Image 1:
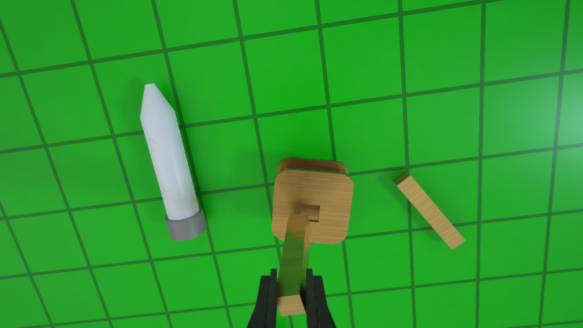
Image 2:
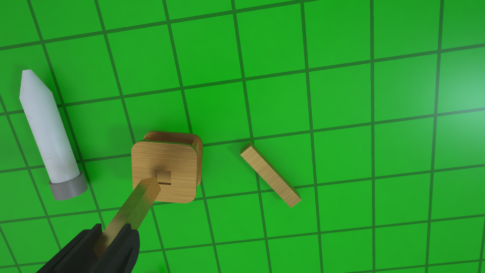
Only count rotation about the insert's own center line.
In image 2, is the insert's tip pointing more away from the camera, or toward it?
Away
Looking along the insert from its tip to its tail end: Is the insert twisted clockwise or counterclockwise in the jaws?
Clockwise
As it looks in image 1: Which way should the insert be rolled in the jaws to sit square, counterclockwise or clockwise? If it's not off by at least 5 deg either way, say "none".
Clockwise
